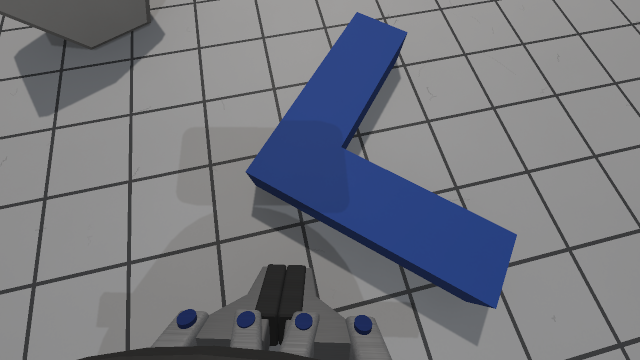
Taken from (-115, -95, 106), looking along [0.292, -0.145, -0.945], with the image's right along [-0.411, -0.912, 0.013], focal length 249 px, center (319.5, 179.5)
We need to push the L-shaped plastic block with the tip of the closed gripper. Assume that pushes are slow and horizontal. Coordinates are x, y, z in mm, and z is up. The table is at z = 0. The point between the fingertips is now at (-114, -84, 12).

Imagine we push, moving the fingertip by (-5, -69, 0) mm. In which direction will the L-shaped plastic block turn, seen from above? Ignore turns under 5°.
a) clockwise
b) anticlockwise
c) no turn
b
